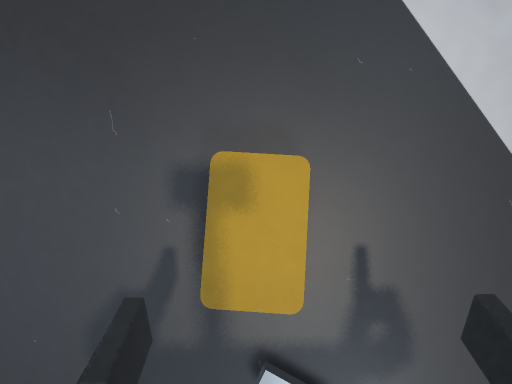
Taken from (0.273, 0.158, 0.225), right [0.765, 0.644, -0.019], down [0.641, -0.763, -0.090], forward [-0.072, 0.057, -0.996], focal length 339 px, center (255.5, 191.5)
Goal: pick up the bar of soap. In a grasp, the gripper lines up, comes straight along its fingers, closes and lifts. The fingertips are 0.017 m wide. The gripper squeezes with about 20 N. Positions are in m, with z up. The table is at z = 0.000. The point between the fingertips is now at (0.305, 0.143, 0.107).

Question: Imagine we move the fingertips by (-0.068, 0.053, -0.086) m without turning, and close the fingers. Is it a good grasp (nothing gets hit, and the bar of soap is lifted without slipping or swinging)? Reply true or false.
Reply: false

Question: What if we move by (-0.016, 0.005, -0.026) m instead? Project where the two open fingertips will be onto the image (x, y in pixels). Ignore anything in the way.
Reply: (149, 268) and (405, 265)

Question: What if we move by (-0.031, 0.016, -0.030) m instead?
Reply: (142, 224) and (388, 220)

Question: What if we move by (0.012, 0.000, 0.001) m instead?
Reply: (173, 344) and (497, 342)

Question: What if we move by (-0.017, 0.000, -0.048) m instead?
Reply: (155, 267) and (377, 265)

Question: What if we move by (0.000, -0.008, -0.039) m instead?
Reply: (165, 309) and (402, 307)
